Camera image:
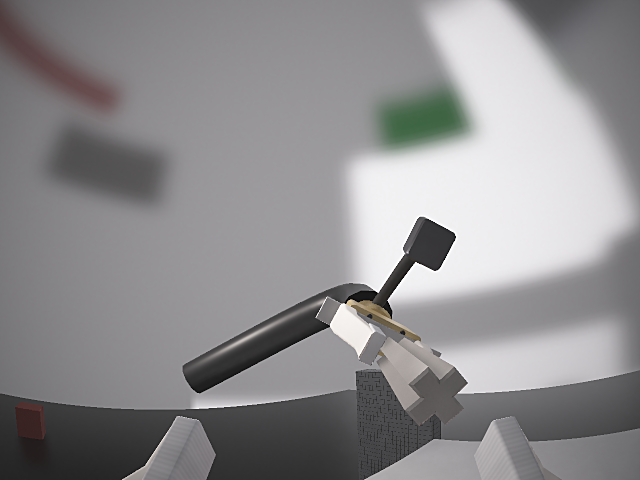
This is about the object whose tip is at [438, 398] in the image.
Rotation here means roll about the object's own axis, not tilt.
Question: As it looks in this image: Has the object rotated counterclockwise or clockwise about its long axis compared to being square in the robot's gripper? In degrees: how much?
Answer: 22° clockwise
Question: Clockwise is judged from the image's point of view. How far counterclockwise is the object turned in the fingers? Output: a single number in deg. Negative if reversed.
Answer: -22
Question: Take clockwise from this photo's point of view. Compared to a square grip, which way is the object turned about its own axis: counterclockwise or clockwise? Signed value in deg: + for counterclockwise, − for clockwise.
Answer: -22
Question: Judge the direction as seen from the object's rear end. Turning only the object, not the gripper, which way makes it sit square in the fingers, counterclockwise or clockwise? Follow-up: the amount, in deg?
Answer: 22° clockwise
